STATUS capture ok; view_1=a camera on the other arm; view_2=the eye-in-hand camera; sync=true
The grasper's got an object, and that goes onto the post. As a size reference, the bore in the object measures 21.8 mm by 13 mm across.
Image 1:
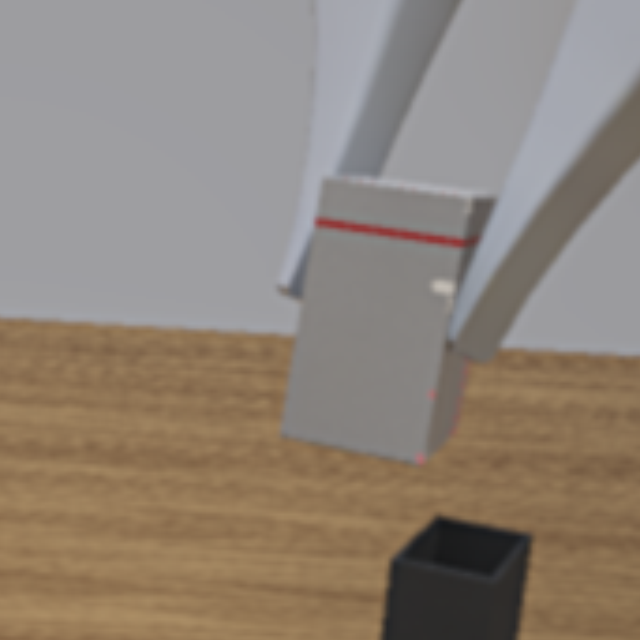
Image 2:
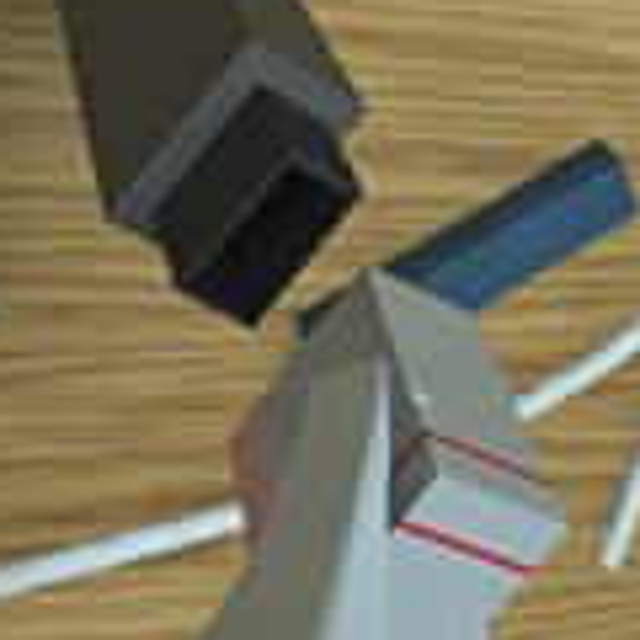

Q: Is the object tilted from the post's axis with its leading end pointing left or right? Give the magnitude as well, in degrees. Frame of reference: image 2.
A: Right, 5 degrees
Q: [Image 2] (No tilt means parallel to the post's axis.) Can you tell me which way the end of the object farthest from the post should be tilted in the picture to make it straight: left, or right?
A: Right
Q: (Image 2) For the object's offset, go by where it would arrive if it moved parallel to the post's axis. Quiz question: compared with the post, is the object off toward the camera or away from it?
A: Away from it
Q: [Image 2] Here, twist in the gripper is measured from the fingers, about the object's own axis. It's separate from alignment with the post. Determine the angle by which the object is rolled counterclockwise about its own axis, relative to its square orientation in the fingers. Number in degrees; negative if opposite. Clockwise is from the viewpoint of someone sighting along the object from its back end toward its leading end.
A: 32
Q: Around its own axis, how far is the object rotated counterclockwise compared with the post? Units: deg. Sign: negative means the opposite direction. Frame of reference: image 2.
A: 4
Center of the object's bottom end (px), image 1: (371, 435)
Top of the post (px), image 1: (464, 546)
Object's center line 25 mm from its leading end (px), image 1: (409, 223)
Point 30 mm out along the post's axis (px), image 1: (500, 282)
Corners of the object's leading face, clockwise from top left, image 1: (279, 437), (329, 409), (456, 434), (421, 467)
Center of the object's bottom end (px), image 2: (353, 374)
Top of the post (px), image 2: (271, 241)
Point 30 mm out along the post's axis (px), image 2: (348, 430)
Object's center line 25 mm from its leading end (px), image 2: (411, 563)
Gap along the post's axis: 9 mm
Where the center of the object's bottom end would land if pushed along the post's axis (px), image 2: (330, 320)
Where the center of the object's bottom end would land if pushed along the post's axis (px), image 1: (362, 512)
